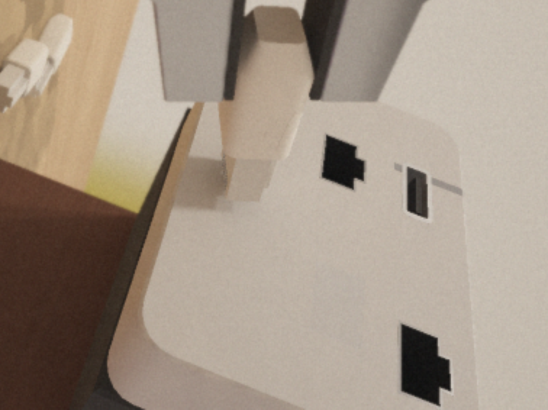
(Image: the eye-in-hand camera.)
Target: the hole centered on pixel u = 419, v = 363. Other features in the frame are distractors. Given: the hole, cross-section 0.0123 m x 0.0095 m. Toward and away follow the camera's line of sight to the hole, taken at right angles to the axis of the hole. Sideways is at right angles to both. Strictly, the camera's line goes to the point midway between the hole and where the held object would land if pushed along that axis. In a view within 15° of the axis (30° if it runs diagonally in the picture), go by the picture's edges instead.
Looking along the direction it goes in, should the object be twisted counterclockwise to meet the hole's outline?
No.

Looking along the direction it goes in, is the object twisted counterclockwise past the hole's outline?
Yes.

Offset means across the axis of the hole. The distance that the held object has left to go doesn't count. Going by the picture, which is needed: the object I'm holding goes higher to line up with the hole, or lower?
lower

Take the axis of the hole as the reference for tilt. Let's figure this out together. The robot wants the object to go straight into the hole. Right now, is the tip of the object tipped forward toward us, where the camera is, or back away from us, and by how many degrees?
Back away from us, 4 degrees.

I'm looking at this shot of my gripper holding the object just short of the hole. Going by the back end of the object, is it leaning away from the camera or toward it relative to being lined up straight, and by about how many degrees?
Toward the camera, 4°

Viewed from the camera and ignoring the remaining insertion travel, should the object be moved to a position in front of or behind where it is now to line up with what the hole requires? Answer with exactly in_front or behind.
behind

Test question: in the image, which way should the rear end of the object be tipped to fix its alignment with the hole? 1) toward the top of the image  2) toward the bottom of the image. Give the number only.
2

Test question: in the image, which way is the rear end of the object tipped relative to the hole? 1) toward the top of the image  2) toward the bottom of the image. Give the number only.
1

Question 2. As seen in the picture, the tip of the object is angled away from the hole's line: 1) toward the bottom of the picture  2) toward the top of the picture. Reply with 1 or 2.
1
